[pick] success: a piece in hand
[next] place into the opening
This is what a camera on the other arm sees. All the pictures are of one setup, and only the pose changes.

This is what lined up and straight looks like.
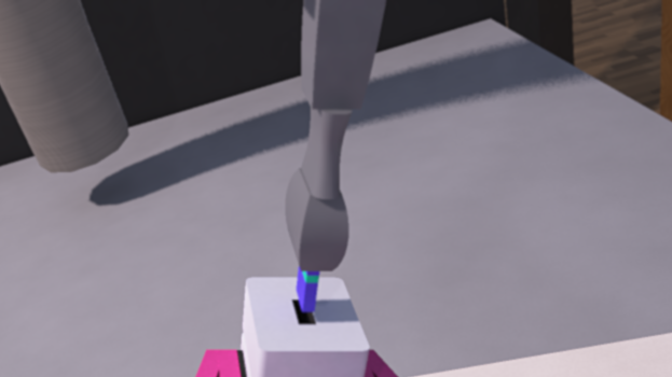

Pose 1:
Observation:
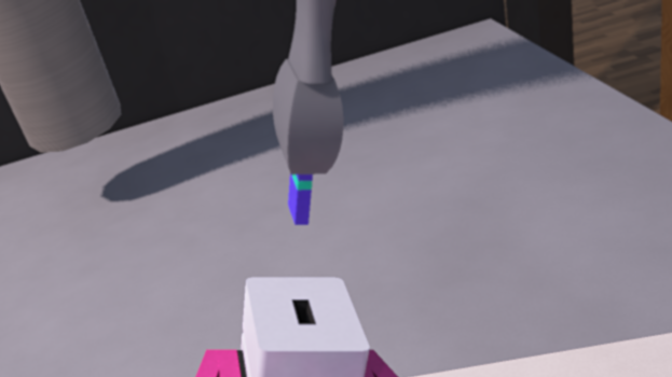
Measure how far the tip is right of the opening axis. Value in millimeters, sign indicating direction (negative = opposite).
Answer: -2.1

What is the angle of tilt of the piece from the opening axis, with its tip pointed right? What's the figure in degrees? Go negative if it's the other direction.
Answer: 2

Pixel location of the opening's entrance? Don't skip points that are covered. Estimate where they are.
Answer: (303, 311)

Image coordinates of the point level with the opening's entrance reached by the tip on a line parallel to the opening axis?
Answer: (285, 328)

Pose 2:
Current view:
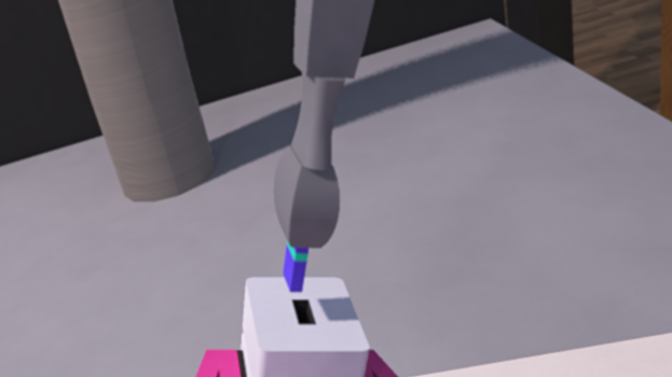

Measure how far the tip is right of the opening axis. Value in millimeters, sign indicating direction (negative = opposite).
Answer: -1.9

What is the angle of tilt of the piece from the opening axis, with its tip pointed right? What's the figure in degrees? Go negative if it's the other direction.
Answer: -2

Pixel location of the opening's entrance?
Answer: (303, 311)

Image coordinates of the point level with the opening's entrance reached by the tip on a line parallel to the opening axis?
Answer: (289, 310)

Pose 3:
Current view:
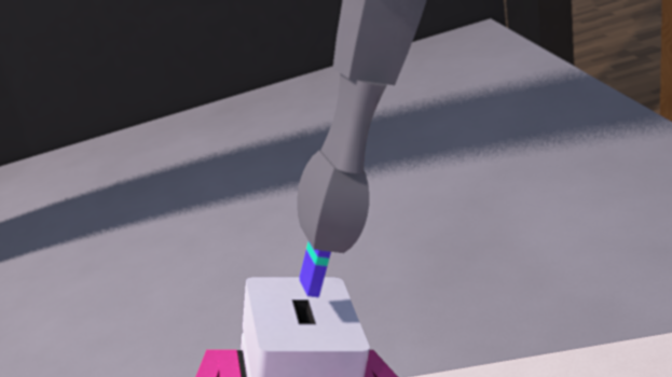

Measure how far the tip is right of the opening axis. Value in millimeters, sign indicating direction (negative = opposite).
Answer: 0.3

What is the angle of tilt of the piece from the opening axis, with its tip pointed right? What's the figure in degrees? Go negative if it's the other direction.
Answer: -6

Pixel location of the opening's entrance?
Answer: (303, 311)

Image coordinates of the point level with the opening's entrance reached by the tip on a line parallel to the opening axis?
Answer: (305, 312)
